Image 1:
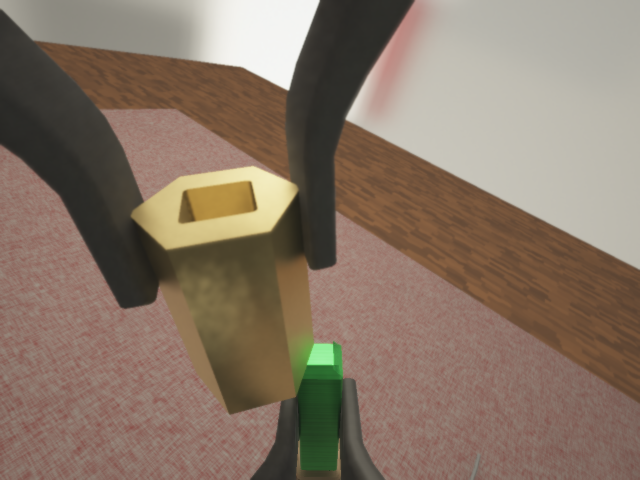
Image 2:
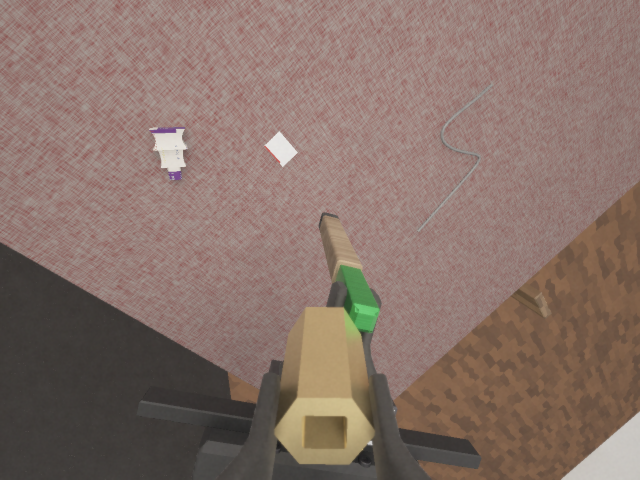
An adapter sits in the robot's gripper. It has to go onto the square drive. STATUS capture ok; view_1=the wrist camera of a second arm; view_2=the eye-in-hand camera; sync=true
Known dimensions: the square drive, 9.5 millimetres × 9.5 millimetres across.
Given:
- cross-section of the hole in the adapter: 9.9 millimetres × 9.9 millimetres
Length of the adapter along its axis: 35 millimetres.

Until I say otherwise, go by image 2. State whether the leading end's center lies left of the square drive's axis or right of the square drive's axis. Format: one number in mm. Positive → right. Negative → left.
-13.1

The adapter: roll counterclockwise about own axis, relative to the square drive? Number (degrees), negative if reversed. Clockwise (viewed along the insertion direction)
15

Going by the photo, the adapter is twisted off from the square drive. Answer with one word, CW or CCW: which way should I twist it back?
CW

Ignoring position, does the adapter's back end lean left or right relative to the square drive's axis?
Left

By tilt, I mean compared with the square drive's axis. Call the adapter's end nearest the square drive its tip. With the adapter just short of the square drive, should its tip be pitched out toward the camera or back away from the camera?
Back away from the camera

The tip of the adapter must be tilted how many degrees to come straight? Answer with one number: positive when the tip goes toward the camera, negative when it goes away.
-3°
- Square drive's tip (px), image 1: x=320, y=353
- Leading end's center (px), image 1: x=257, y=359
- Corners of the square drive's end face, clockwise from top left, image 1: x=303, y=339, x=337, y=340, x=339, y=369, x=300, y=368
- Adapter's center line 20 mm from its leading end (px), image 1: x=238, y=282
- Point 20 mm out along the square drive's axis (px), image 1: x=321, y=277
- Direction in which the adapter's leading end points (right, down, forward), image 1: [0.04, 0.82, 0.58]
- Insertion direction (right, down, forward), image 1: [-0.01, 0.87, 0.50]
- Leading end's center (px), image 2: x=324, y=333
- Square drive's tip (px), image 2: x=363, y=321
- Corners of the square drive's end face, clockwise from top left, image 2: x=355, y=308, x=378, y=313, x=371, y=334, x=349, y=329
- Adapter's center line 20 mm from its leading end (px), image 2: x=324, y=381
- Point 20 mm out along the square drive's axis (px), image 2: x=377, y=360
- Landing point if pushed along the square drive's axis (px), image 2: x=323, y=327
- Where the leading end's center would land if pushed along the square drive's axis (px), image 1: x=258, y=372

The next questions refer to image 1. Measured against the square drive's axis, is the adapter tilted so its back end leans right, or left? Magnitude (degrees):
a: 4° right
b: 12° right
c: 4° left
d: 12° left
c

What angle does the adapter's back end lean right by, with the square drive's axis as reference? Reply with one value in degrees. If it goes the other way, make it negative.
-4

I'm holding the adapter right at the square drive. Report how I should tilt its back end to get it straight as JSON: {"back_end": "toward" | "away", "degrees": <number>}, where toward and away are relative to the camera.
{"back_end": "away", "degrees": 5}

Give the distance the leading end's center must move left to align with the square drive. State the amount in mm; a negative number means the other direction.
-12.8

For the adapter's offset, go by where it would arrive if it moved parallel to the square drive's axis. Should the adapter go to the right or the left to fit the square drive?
It should go to the right.
